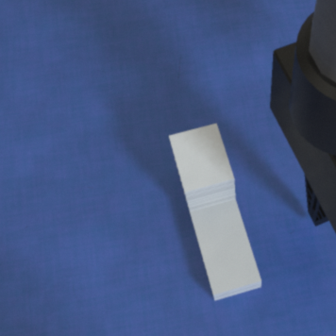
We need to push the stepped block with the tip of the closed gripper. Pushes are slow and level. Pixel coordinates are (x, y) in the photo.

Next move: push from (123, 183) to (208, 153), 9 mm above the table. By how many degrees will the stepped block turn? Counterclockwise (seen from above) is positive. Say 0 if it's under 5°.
-28
